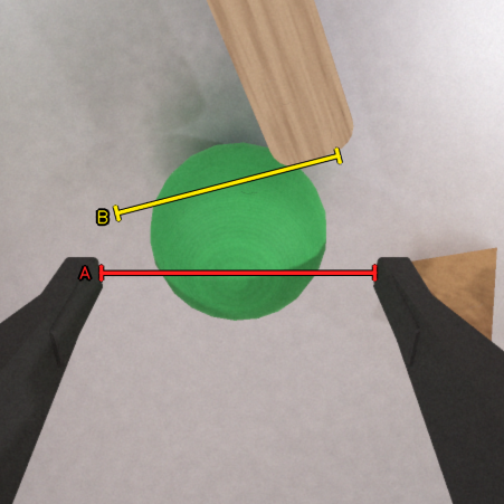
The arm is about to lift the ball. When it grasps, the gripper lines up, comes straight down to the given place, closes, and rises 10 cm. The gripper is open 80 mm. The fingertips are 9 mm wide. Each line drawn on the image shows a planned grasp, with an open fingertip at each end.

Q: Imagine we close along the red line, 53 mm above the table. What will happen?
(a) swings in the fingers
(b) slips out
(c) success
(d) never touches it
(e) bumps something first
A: b
